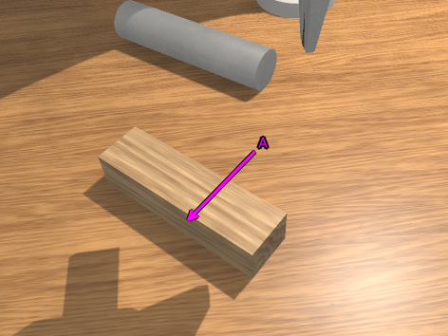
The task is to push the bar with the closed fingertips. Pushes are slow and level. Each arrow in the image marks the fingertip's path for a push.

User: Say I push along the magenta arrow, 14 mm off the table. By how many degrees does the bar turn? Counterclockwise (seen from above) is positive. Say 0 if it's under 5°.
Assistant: -31
